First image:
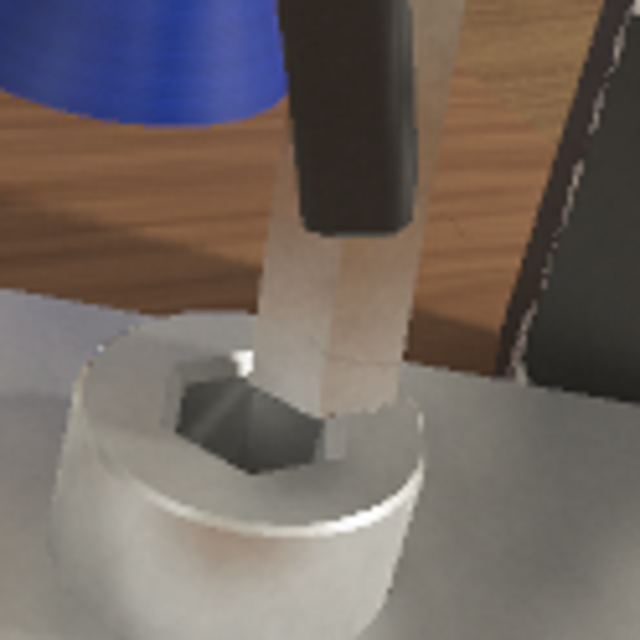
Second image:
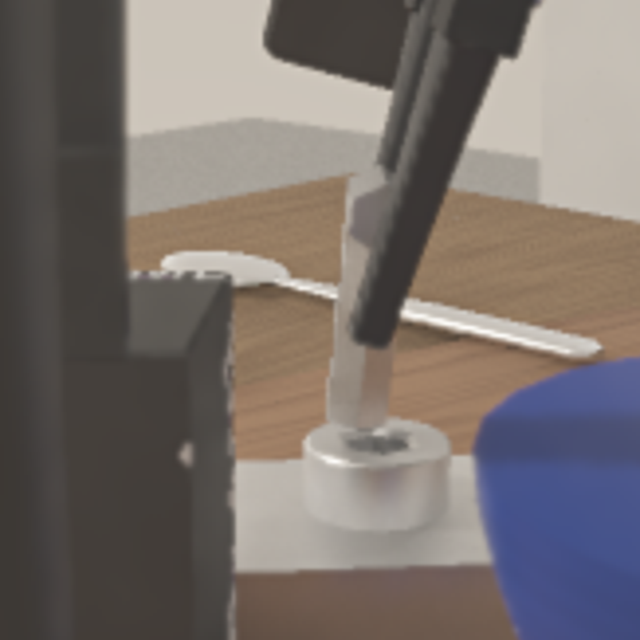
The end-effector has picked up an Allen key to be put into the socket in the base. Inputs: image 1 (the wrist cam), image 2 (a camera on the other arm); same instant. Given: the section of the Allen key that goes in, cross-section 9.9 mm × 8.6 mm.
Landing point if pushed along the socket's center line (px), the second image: (354, 440)
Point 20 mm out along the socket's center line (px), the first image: (332, 114)
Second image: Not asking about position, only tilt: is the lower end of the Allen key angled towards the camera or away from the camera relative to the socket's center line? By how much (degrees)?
Towards, 0.8 degrees
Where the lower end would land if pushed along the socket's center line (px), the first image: (313, 418)
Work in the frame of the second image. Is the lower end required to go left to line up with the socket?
No
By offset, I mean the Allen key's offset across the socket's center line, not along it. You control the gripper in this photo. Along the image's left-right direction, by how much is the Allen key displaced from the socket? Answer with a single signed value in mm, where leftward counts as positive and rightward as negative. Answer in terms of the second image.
+3 mm
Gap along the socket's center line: 3 mm
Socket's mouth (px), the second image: (378, 440)
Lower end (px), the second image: (354, 421)
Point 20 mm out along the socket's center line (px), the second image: (380, 306)
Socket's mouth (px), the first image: (256, 408)
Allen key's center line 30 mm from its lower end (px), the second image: (377, 217)
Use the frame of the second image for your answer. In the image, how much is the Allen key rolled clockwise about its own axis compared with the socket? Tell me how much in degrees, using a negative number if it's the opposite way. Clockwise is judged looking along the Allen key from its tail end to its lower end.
4.7
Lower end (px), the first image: (324, 377)
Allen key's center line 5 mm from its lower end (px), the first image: (335, 306)
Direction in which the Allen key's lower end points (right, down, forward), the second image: [-0.08, 0.94, 0.32]
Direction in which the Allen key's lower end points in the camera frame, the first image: [-0.17, 0.92, 0.35]
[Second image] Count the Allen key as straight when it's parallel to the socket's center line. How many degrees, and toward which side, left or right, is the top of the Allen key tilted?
5.4 degrees, right
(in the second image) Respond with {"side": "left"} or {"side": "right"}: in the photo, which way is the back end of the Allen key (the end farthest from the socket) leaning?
{"side": "right"}
